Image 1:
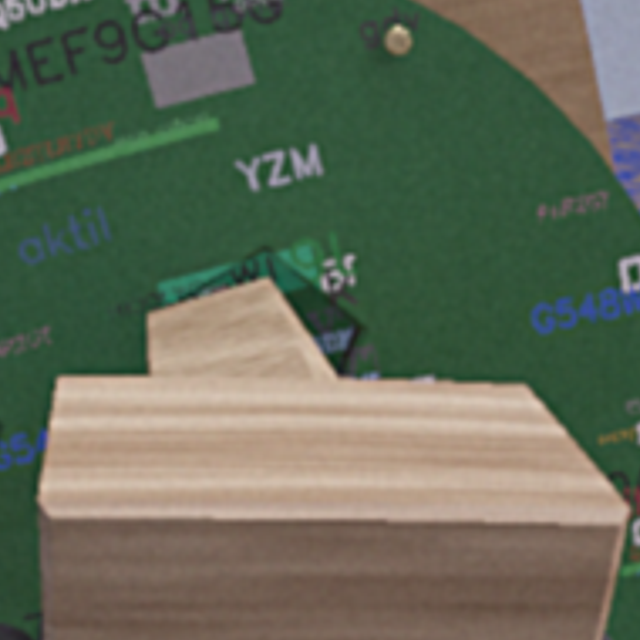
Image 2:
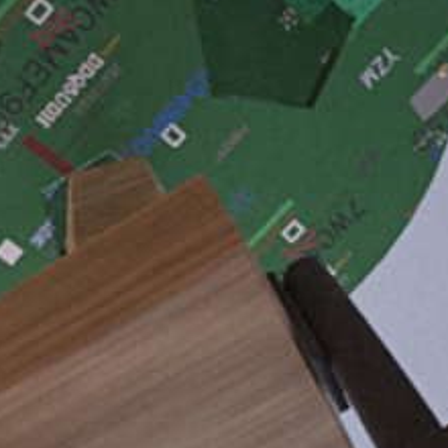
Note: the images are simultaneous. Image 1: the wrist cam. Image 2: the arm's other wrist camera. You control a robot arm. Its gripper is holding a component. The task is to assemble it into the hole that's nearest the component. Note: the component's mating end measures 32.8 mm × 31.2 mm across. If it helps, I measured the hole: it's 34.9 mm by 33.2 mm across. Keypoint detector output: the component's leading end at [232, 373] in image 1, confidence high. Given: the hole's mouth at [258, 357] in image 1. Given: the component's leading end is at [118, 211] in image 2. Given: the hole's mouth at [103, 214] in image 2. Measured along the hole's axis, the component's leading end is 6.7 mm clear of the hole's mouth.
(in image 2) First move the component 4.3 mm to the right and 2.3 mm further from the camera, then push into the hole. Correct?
Not yet. That move goes the wrong way. Twist the component 16° anticlockwise, as seen from its rear end. Move the component 4.3 mm to the left and 2.3 mm further from the camera. Then slide it straight in.
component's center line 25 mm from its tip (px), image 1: [246, 428]
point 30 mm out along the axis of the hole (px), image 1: [274, 413]
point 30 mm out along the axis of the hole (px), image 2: [116, 257]
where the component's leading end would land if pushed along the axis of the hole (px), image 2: [115, 203]
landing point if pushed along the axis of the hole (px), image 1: [230, 362]
